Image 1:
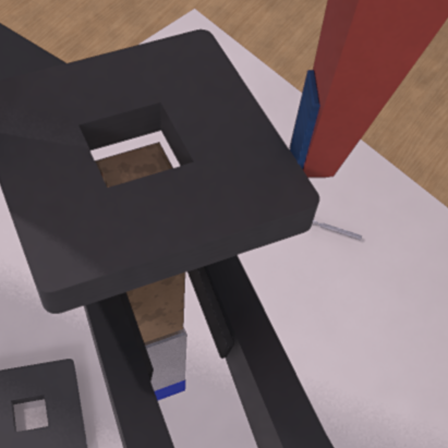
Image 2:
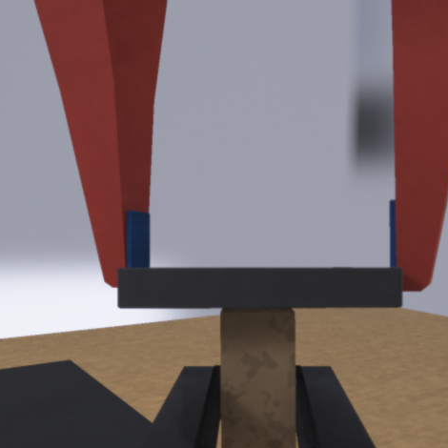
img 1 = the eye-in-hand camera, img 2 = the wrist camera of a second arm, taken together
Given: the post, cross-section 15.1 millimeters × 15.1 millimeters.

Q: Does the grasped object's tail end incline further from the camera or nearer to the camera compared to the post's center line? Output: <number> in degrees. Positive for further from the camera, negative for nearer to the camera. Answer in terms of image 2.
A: 0
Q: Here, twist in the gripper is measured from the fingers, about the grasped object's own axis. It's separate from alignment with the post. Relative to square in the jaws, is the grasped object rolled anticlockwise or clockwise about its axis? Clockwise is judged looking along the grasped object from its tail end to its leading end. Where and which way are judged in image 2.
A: anticlockwise
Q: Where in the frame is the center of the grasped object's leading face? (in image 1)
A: [136, 170]
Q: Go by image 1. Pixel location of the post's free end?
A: [136, 173]
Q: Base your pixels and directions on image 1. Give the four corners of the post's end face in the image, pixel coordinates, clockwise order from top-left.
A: [96, 160], [154, 143], [178, 186], [117, 205]
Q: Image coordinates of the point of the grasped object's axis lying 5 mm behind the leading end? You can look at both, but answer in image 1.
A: [135, 151]
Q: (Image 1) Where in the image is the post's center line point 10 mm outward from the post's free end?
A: [133, 132]
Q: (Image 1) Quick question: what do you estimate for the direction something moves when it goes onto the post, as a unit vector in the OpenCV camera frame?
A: [0.00, 0.47, 0.89]
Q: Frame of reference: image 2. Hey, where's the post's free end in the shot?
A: [256, 302]
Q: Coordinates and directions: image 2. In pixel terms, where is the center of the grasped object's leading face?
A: [256, 299]
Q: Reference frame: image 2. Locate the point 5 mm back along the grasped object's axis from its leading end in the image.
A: [256, 276]
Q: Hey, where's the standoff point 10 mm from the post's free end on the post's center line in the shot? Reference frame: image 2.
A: [256, 255]
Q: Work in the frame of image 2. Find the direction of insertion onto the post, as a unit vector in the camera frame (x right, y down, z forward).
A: [0.01, 1.00, -0.01]
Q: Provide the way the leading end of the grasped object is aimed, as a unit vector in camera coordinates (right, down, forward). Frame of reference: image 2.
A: [0.00, 1.00, -0.02]
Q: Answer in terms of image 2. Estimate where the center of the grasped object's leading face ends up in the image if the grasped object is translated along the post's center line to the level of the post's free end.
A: [256, 302]
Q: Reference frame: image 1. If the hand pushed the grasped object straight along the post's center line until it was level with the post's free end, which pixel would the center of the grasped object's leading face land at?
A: [136, 172]
